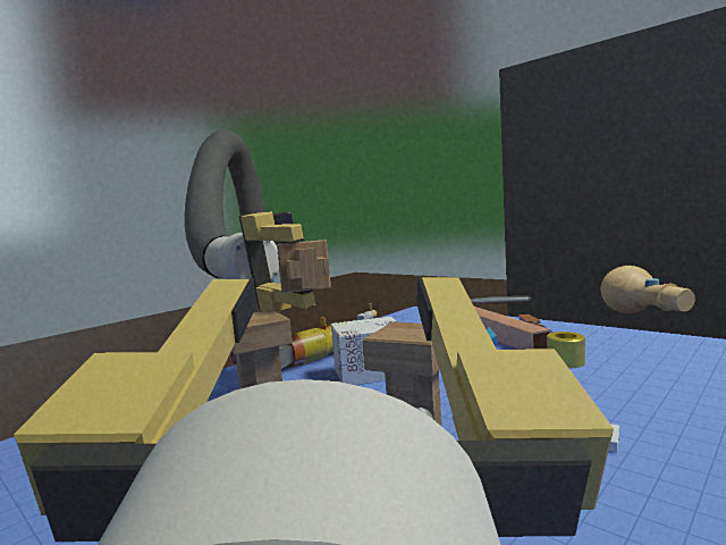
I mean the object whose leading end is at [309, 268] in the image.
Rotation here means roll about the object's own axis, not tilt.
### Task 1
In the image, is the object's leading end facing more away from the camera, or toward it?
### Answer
toward

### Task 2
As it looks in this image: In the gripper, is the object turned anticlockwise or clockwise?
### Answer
clockwise

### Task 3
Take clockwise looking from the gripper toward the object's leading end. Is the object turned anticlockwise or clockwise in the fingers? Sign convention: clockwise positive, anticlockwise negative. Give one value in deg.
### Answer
-6

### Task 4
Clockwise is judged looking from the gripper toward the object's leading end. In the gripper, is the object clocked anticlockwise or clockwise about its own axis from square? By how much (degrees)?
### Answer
6° anticlockwise

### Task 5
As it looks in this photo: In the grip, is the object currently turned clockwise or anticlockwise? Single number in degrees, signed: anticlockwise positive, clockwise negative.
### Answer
-6
